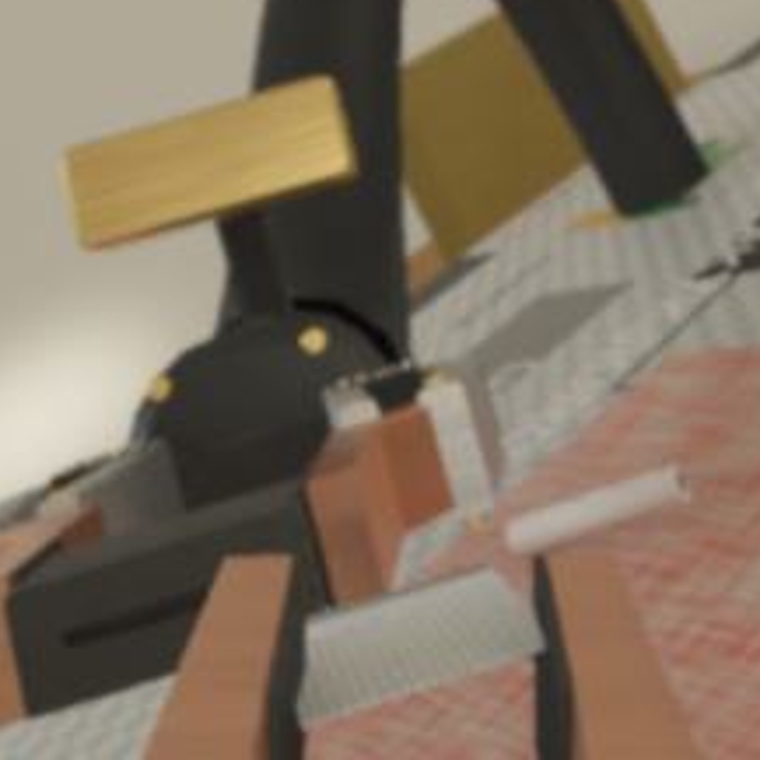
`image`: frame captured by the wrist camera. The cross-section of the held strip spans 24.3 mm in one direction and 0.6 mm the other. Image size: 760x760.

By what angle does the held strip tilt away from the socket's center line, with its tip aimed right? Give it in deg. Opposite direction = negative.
-9

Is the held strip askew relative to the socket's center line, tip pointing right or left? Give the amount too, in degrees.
left, 9 deg

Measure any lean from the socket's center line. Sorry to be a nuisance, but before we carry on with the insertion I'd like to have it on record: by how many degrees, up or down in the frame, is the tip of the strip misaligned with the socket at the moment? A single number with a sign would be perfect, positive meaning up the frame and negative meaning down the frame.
-3°

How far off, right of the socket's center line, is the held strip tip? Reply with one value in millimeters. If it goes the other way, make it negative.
28.6

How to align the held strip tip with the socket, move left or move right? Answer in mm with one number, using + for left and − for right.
28.6

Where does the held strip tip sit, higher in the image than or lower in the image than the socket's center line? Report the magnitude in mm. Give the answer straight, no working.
higher, 7.0 mm

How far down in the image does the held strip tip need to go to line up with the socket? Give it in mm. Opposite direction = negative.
7.0

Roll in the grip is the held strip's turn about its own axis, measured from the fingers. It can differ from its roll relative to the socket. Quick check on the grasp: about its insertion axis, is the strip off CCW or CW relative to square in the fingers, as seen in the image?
CCW

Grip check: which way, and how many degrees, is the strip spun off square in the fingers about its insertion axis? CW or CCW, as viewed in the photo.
CCW 14°

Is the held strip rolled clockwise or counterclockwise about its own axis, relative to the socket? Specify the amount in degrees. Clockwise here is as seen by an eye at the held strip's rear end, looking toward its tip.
clockwise, 3 deg

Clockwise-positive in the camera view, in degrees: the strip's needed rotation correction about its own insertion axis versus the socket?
-3°

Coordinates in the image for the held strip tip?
x=382, y=596

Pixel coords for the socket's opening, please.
x=162, y=612

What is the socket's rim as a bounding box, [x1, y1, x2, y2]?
[62, 573, 261, 651]

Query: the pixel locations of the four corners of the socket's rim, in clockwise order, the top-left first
x=62, y=635, x=257, y=573, x=261, y=589, x=65, y=651

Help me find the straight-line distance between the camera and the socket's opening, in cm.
19.8 cm

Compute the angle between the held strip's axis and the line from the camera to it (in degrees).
13 deg

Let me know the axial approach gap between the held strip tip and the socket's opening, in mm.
22.8 mm

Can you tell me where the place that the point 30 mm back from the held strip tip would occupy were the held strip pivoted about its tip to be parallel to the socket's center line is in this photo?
x=373, y=680

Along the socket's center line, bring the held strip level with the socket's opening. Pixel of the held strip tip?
x=386, y=552

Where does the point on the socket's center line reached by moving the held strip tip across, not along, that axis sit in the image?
x=124, y=666
